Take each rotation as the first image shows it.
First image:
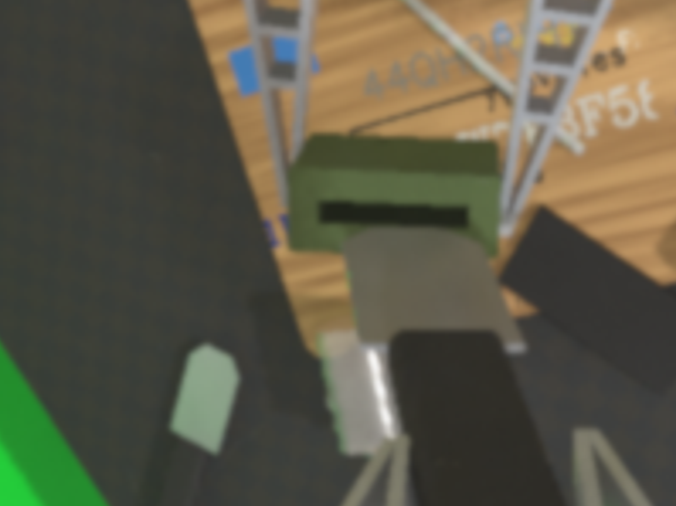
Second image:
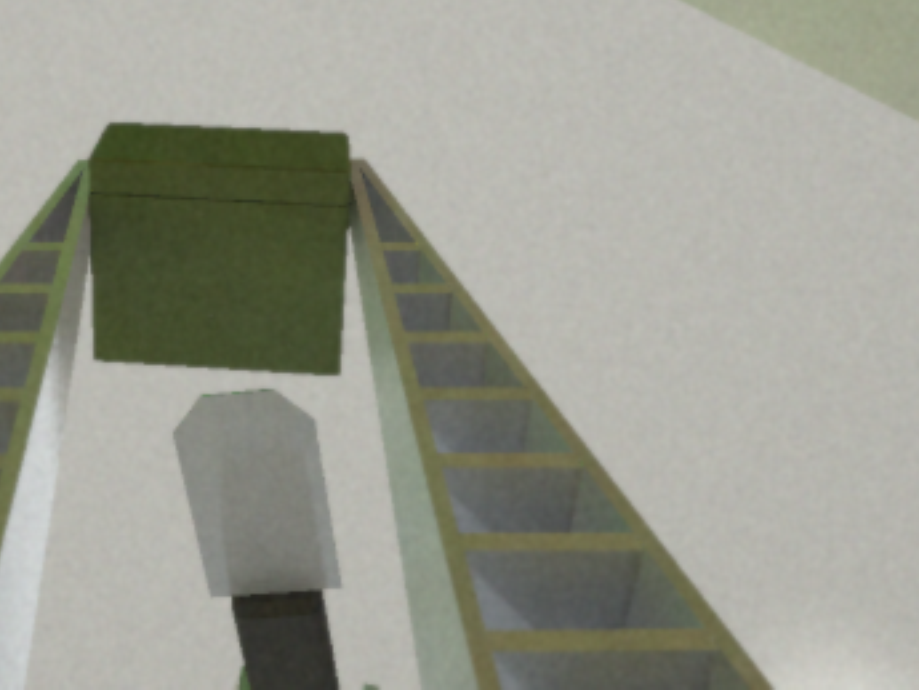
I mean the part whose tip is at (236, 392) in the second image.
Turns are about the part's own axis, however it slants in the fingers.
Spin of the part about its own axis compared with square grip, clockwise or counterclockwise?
Clockwise

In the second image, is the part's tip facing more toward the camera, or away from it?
Toward
